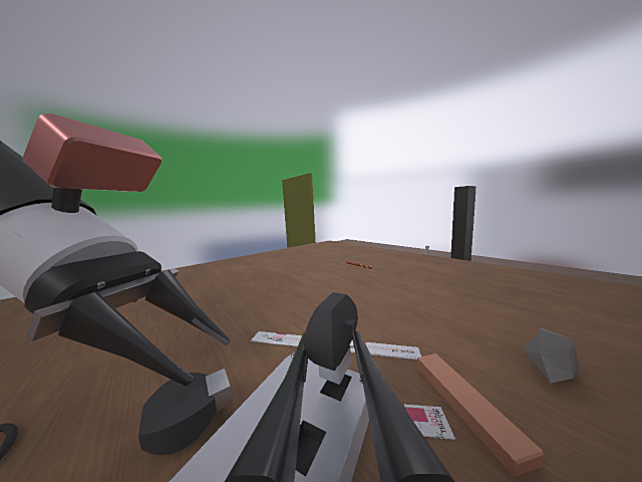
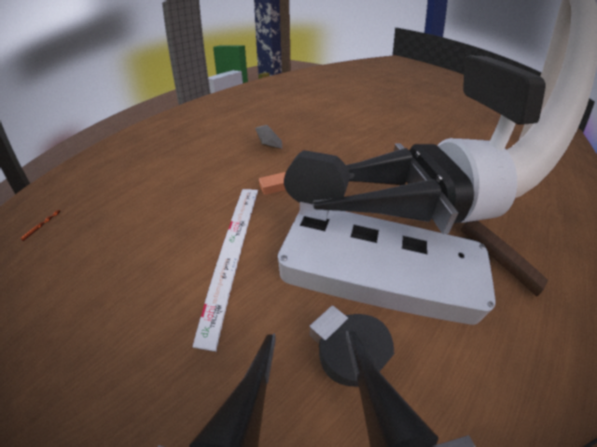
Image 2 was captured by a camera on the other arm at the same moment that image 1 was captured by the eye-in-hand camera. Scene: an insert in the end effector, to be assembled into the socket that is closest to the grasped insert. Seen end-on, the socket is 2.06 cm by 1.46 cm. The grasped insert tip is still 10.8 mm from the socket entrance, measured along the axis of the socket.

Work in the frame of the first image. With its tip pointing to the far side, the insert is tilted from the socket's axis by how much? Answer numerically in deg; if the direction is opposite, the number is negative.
0
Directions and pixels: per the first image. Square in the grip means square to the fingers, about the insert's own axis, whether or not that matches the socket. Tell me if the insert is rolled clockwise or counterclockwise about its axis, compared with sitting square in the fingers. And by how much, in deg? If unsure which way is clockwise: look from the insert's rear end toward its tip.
Clockwise, 27°
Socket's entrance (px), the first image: (336, 384)
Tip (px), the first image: (335, 369)
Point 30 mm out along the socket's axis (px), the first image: (334, 342)
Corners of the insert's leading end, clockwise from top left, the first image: (332, 357), (350, 363), (339, 384), (320, 377)
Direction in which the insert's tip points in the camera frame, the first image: [0.06, 0.98, 0.17]
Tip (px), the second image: (315, 212)
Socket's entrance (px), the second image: (314, 222)
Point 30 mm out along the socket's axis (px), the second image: (316, 191)
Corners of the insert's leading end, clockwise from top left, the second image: (305, 204), (329, 209), (325, 220), (300, 215)
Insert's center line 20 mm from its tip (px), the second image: (316, 190)
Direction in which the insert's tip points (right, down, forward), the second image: [0.00, 0.71, 0.70]
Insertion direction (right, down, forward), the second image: [0.01, 0.72, 0.69]
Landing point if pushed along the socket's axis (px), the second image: (314, 222)
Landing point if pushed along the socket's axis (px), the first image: (336, 384)
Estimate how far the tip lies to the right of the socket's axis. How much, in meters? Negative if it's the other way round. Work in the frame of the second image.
0.0000
